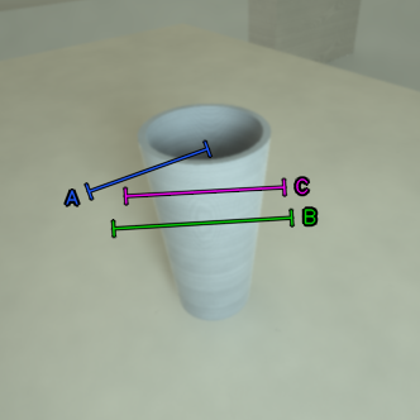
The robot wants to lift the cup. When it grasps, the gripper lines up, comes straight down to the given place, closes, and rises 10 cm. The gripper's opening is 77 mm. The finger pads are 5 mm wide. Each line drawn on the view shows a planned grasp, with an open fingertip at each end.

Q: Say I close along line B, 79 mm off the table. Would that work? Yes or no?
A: No
